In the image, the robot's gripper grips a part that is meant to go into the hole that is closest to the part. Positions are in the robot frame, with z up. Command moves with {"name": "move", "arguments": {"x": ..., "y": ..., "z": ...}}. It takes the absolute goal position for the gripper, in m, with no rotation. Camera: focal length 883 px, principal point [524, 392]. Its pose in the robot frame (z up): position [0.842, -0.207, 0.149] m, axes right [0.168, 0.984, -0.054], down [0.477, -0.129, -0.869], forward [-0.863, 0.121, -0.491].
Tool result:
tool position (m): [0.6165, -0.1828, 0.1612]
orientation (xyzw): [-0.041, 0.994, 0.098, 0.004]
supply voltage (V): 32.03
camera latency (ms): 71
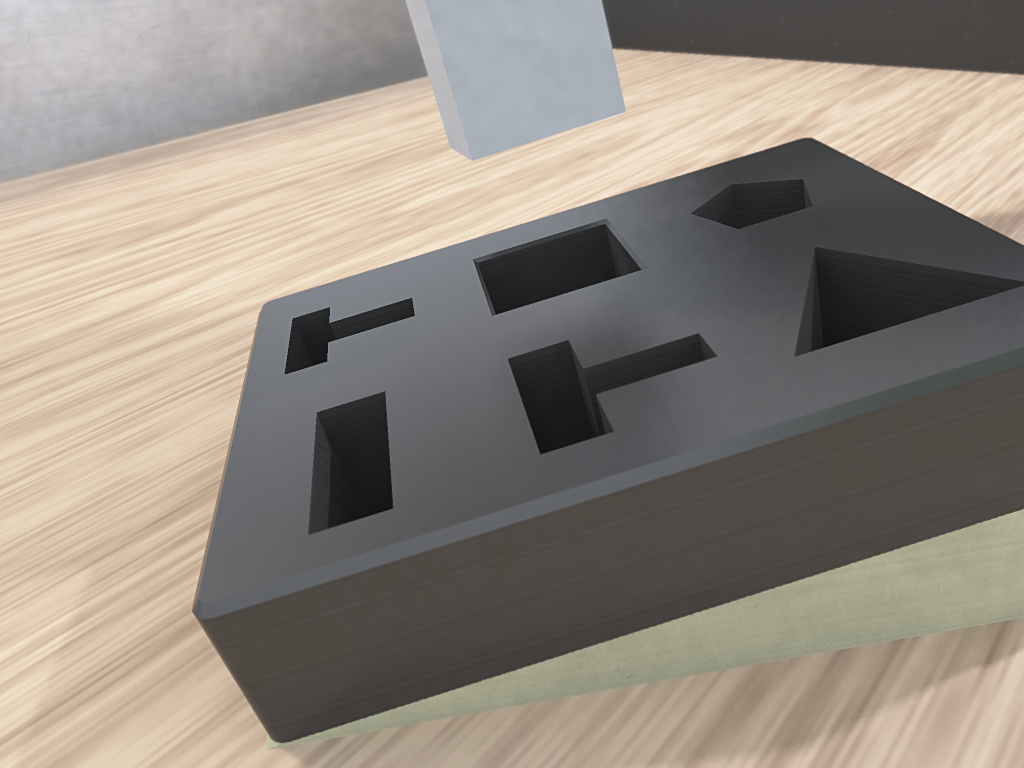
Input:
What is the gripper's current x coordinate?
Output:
0.6165 m
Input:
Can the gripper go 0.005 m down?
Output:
{"name": "move", "arguments": {"x": 0.6165, "y": -0.1828, "z": 0.1562}}
